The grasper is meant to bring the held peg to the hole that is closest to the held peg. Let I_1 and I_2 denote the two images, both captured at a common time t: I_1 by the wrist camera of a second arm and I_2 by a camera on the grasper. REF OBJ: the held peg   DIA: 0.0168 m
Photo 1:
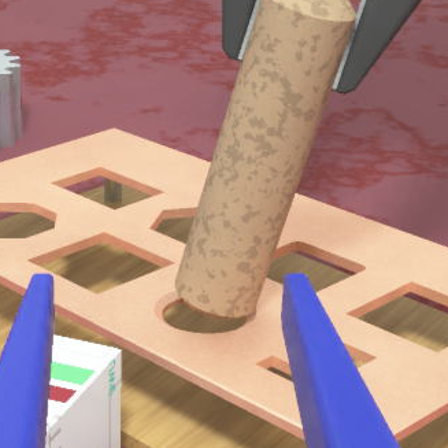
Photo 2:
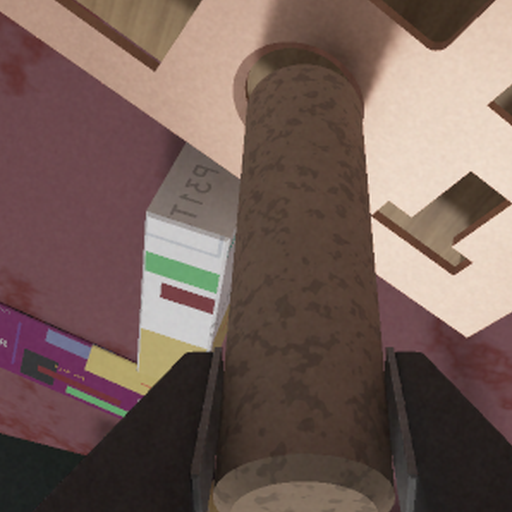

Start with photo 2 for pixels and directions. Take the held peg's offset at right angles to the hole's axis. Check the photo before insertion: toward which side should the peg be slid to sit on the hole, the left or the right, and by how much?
The left, 1.1 mm
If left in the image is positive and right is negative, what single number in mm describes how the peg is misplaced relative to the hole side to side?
-1.1 mm
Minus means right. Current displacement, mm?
-1.1 mm
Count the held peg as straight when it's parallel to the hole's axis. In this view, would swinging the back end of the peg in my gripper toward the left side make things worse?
No
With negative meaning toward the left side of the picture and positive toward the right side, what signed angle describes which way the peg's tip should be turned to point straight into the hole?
+13.3°
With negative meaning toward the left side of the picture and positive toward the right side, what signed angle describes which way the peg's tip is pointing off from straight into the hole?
-13.3°
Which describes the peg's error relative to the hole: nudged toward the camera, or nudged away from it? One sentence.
It's nudged toward the camera.
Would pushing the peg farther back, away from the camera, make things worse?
No
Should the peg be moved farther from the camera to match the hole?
Yes
